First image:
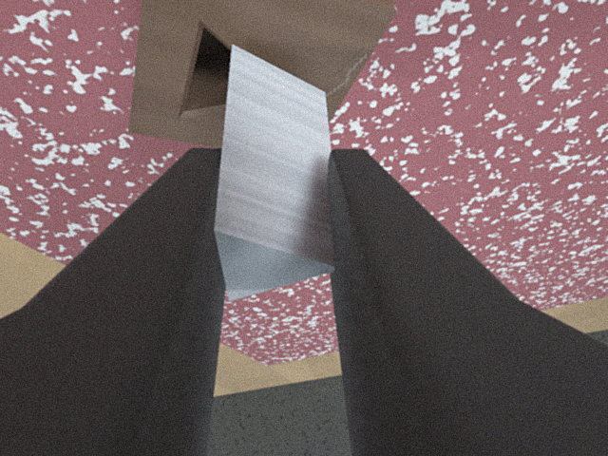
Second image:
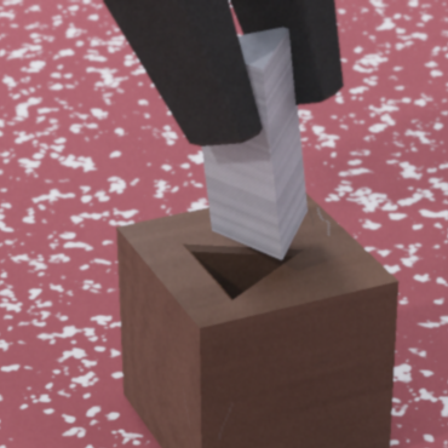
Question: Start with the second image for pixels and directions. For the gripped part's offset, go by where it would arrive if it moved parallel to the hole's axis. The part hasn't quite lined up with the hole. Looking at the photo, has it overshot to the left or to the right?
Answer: It has overshot to the right.

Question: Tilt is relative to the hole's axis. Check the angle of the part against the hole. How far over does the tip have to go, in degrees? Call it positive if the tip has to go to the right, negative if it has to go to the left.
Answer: -6°

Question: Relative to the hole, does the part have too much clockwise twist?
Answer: No.

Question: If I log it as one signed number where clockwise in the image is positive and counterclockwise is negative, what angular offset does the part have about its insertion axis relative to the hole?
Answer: -20°

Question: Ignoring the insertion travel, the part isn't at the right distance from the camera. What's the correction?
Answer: Bring it closer to the camera.

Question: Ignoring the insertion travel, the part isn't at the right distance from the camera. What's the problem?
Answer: It's too far from the camera.

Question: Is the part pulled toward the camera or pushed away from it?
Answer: pushed
